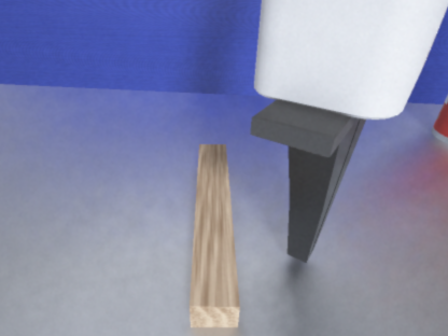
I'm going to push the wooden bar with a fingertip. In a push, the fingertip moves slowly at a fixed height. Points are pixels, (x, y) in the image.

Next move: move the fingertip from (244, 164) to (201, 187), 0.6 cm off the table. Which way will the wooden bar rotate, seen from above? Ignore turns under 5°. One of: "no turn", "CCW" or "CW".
CCW
